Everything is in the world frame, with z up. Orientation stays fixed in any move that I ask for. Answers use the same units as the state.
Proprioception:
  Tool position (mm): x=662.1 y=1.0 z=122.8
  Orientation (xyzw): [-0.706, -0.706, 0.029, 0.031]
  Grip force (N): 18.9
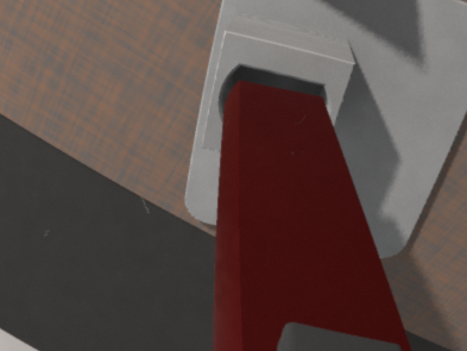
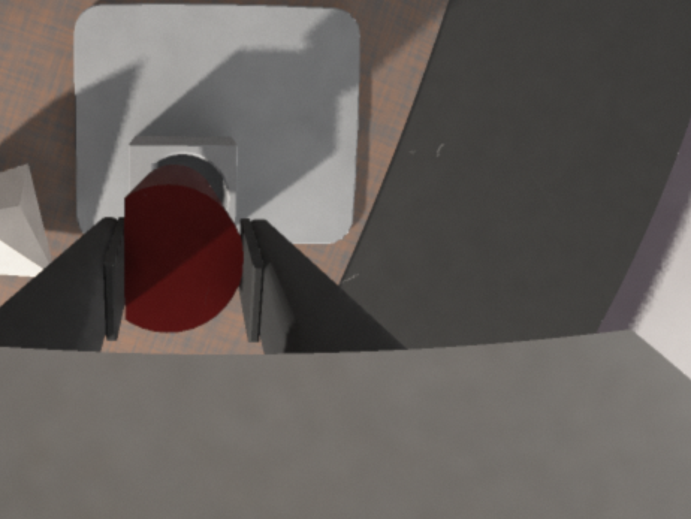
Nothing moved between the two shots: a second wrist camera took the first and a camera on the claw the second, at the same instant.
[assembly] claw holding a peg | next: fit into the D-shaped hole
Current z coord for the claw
122.8 mm
